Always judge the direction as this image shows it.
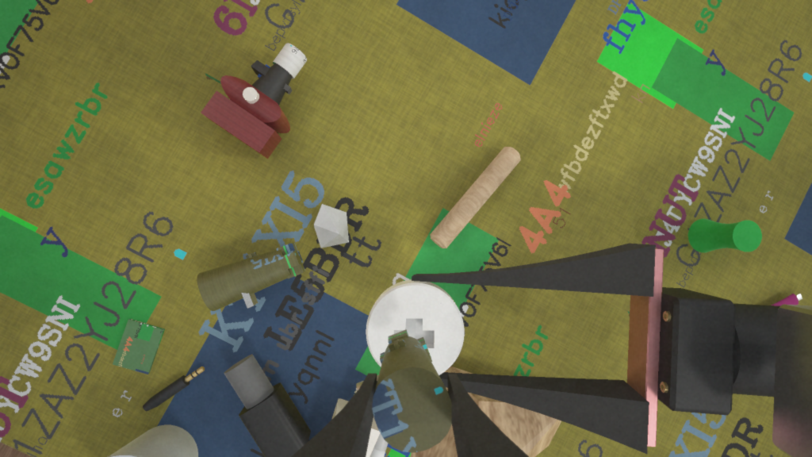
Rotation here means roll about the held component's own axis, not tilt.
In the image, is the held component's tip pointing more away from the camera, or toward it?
Away
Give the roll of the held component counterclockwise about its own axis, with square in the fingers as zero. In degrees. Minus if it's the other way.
+21
